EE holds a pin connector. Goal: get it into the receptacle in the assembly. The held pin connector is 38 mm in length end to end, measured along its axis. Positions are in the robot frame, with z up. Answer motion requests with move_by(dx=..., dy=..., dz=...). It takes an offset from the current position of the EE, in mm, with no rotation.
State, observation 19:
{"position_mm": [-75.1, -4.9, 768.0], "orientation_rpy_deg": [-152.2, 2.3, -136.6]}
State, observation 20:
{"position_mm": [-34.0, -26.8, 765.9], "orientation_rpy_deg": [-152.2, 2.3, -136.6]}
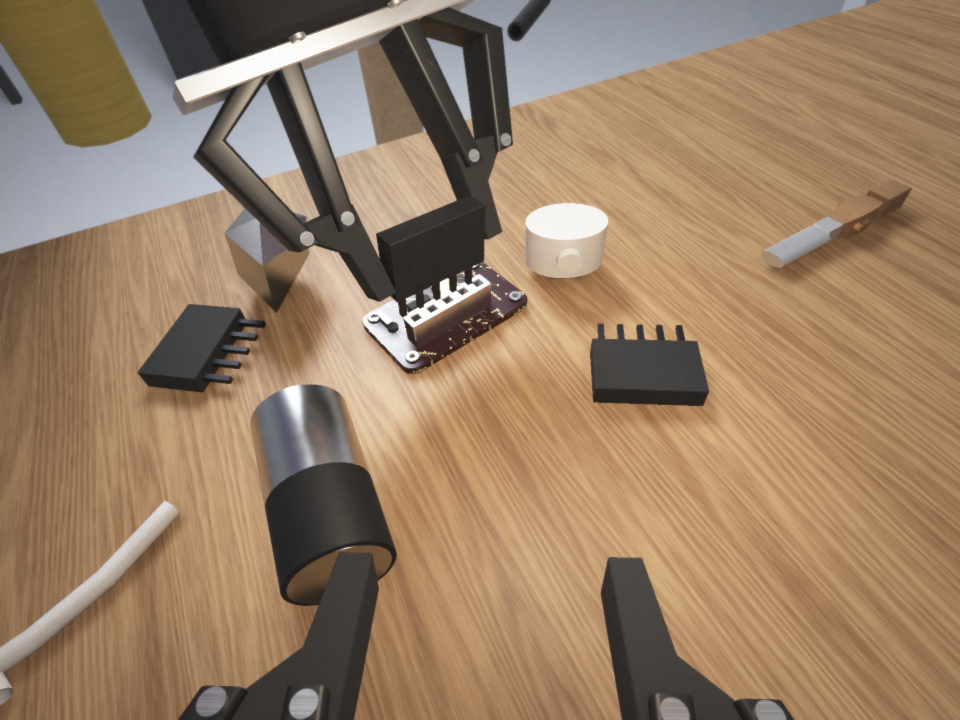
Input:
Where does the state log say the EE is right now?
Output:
[-34.0, -26.8, 765.9]
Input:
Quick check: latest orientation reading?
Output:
[-152.2, 2.3, -136.6]
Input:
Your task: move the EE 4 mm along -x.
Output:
move_by(dx=-4.0, dy=0.0, dz=0.0)
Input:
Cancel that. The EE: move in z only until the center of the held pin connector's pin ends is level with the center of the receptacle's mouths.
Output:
move_by(dx=0.0, dy=0.0, dz=-5.6)
